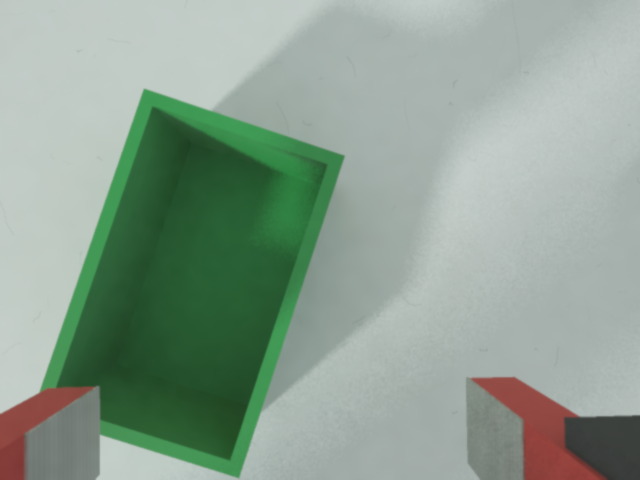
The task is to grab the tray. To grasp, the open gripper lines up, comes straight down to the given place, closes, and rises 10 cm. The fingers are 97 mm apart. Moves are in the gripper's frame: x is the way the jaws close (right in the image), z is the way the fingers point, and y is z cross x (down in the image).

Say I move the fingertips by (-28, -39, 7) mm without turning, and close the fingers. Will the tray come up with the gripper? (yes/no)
no
